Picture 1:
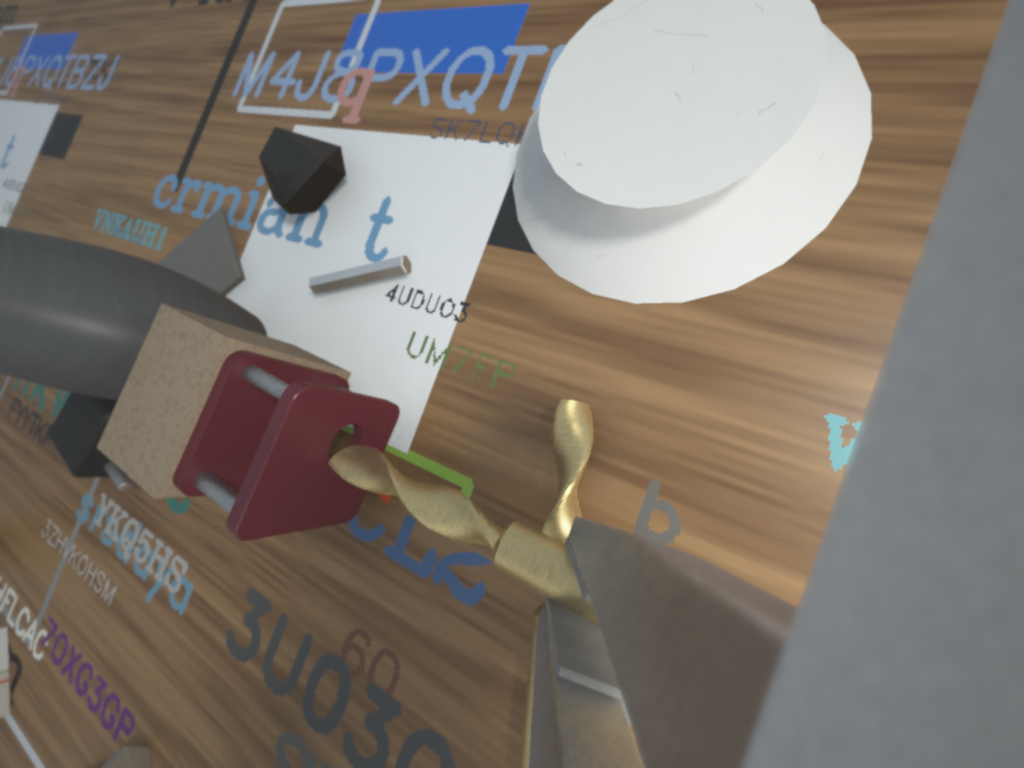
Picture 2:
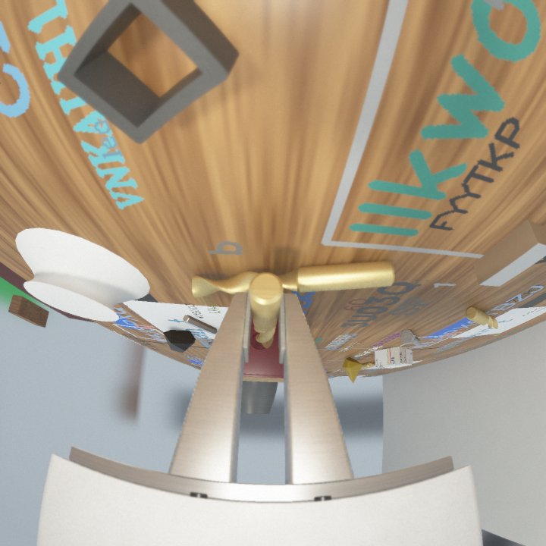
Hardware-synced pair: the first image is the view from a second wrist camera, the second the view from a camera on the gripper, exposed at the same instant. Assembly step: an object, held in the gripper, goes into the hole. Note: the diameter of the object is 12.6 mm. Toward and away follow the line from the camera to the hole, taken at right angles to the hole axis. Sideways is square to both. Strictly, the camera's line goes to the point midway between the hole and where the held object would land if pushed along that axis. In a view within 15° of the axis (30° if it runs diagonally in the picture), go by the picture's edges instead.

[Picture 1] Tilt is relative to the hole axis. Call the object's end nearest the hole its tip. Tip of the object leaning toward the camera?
No
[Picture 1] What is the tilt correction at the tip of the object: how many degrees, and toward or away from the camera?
2° toward the camera
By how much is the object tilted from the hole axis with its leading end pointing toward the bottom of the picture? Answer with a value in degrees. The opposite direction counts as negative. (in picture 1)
2
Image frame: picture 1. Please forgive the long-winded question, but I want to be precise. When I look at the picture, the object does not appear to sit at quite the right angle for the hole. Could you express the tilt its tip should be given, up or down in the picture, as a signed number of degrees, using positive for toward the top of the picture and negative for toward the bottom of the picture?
+2°
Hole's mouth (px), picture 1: (347, 443)
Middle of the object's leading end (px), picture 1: (345, 455)
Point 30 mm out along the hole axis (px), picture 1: (419, 485)
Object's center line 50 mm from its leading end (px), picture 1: (477, 527)
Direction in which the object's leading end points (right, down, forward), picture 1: [-0.86, -0.31, 0.41]
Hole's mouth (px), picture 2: (259, 340)
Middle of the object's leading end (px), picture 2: (264, 340)
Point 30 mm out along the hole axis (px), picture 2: (261, 331)
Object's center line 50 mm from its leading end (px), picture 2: (264, 324)
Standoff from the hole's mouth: 1.4 mm
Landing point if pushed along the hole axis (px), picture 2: (264, 341)
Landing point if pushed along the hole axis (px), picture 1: (342, 453)
